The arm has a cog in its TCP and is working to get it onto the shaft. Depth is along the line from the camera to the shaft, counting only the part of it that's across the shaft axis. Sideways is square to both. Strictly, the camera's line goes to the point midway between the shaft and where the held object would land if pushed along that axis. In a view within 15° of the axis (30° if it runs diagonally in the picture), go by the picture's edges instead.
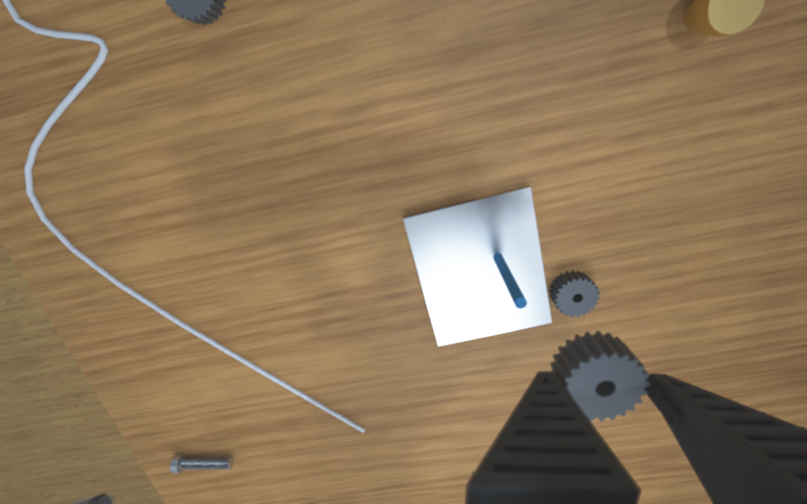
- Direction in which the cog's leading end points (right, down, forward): [0.04, -0.36, 0.93]
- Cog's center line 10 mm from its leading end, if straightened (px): (603, 385)
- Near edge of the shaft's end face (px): (518, 298)
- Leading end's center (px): (589, 364)
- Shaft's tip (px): (520, 303)
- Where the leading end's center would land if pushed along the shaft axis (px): (545, 295)
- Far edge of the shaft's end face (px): (523, 308)
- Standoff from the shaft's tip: 46.8 mm
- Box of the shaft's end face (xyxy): [514, 297, 527, 308]
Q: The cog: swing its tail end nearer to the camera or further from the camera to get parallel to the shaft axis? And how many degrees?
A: 0°
